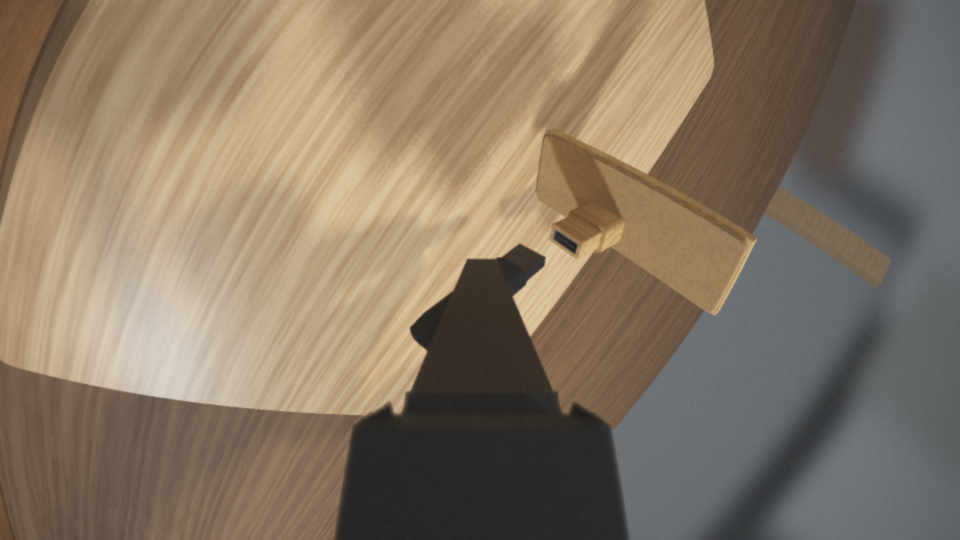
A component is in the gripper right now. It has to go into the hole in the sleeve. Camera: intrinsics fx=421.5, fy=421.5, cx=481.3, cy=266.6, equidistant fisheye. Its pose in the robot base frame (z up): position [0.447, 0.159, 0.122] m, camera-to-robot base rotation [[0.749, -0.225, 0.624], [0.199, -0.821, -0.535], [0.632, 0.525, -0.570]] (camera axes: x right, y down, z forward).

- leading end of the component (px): [532, 254]
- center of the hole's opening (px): [564, 241]

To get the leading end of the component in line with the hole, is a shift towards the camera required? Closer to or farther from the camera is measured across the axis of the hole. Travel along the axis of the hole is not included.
no

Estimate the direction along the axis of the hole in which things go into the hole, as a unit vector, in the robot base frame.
[0.98, 0.18, 0.00]

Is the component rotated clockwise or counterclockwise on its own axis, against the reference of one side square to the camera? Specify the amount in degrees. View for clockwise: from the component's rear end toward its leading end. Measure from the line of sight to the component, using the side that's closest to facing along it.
33 degrees counterclockwise

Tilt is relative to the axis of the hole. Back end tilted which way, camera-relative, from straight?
Toward the camera.

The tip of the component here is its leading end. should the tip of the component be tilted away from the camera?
no
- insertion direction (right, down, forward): [0.77, -0.37, 0.52]

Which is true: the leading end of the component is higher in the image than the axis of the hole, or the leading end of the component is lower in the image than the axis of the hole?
higher

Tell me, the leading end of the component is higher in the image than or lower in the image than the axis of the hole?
higher
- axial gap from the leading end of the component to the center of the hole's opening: 20.8 mm

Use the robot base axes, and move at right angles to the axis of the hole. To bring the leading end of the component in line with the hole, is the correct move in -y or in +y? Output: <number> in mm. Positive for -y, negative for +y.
3.6

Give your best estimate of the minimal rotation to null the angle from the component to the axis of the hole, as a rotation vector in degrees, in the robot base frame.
[2, -9, -4]
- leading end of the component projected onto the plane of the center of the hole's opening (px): [569, 235]

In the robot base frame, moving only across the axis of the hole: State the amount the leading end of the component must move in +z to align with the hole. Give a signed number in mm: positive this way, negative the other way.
-1.5

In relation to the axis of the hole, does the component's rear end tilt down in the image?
yes

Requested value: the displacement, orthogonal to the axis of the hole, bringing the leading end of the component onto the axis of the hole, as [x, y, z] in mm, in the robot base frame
[0.6, -3.6, -1.5]
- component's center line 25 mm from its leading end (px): [487, 290]

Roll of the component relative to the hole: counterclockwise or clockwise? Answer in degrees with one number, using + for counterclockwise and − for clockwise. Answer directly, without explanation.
1
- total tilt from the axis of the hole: 10 degrees
